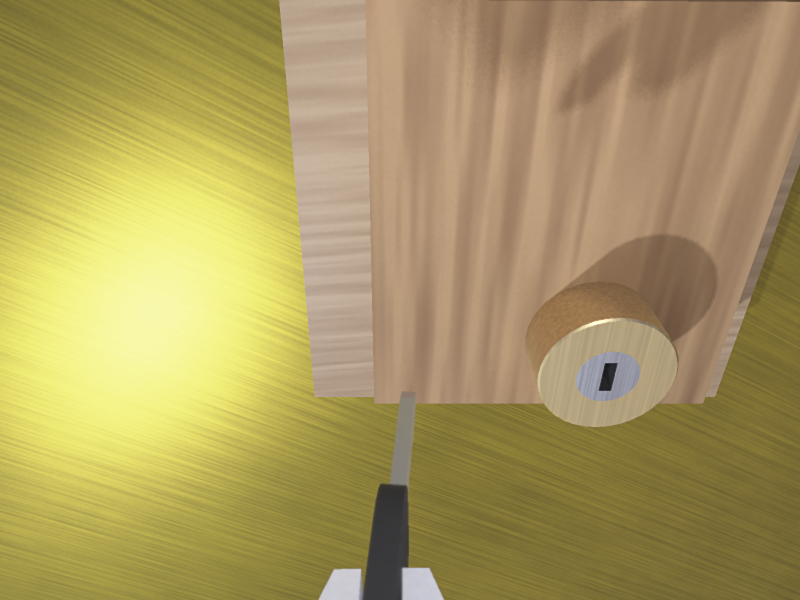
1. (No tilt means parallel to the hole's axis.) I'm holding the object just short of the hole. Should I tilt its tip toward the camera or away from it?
Away from the camera.

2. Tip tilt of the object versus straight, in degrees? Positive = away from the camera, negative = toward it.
-8°

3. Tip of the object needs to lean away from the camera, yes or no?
Yes

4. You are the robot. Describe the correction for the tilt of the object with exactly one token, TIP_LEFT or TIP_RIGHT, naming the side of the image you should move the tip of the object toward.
TIP_LEFT

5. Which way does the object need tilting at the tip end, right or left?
Left

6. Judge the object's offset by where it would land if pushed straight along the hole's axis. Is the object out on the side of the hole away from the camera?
No

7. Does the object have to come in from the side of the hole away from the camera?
No

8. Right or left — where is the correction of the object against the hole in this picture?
Right

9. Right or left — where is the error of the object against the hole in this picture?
Left
